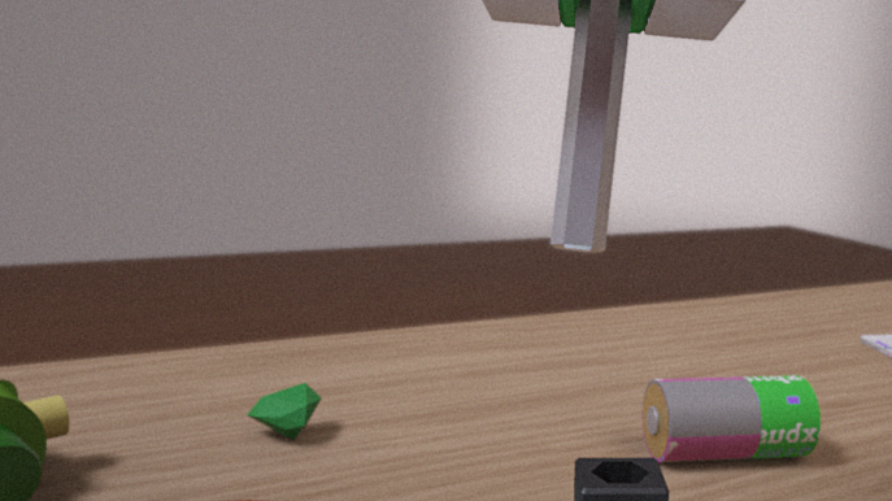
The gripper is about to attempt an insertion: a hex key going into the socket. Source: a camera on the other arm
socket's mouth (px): (620, 472)
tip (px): (577, 250)
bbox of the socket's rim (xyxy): [592, 461, 648, 483]
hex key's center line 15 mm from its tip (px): (593, 104)
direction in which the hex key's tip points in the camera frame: [-0.11, 0.99, -0.02]
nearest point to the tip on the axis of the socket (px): (625, 261)
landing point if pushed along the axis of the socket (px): (574, 448)
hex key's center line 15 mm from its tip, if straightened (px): (579, 100)

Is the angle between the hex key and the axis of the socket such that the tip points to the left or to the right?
left

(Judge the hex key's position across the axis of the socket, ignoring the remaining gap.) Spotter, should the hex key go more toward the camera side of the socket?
Yes

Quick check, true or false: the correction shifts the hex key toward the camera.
True

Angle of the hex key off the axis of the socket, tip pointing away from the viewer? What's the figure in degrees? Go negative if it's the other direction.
-14

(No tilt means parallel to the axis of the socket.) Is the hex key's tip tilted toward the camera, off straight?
Yes.

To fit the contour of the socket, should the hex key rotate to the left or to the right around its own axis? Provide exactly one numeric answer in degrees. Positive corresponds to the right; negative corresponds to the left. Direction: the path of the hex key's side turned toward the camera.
5

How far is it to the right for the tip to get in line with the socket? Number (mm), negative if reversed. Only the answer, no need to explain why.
4.8
